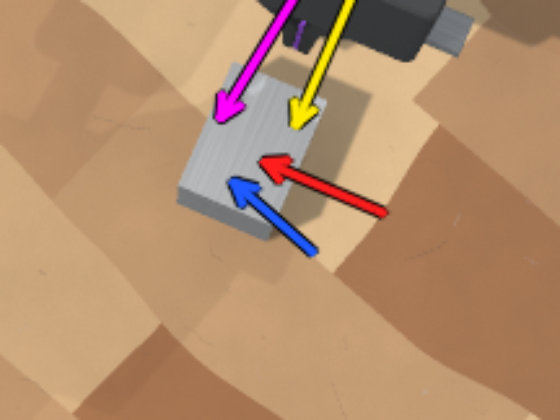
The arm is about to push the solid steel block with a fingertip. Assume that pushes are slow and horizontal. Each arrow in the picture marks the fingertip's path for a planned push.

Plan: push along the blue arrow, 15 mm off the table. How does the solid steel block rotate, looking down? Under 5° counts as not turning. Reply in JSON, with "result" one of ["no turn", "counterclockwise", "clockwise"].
{"result": "clockwise"}
